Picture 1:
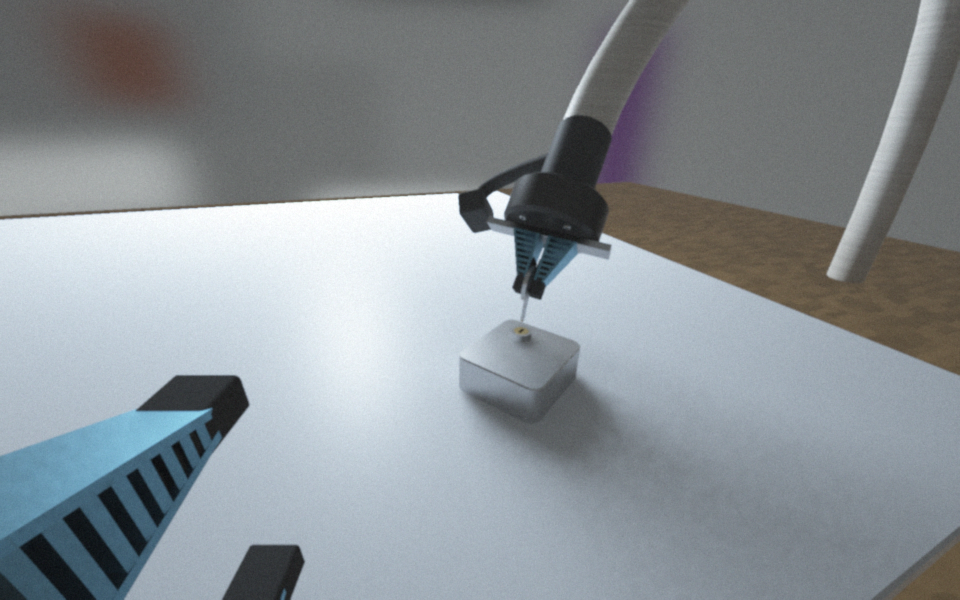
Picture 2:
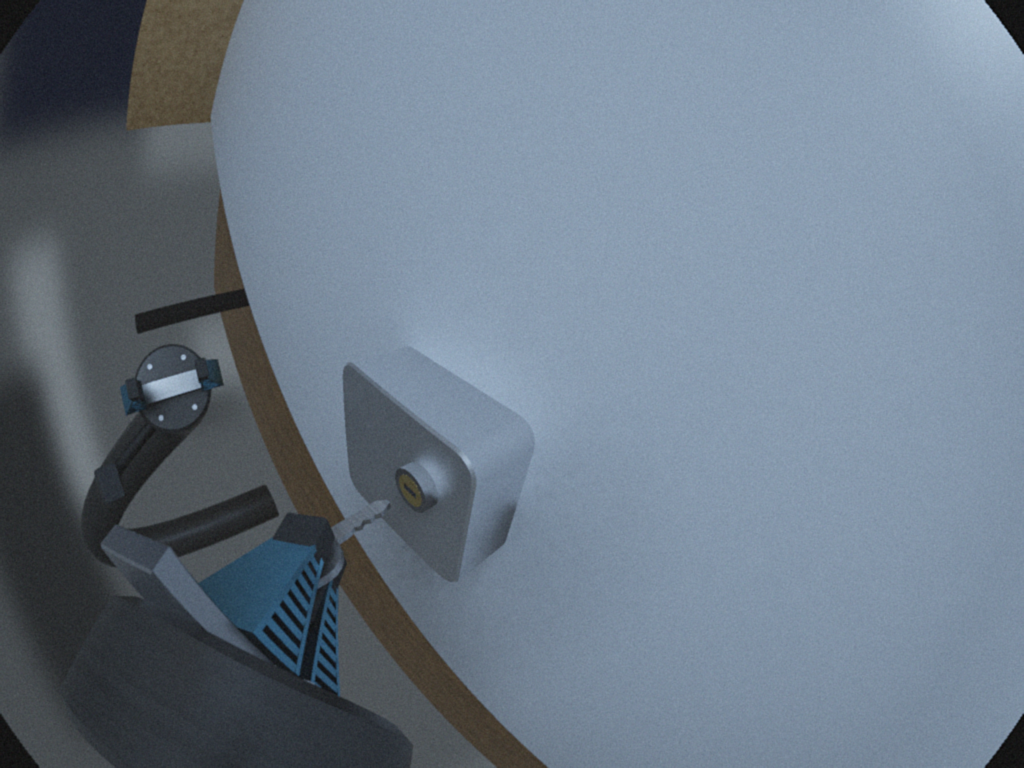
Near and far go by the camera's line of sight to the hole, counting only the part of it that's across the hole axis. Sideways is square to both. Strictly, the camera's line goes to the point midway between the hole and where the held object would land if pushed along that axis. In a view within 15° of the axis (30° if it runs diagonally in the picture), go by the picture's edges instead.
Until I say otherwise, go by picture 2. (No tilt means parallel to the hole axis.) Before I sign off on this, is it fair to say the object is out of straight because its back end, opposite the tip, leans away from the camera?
Yes

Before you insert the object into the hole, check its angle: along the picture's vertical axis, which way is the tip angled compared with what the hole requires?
Up
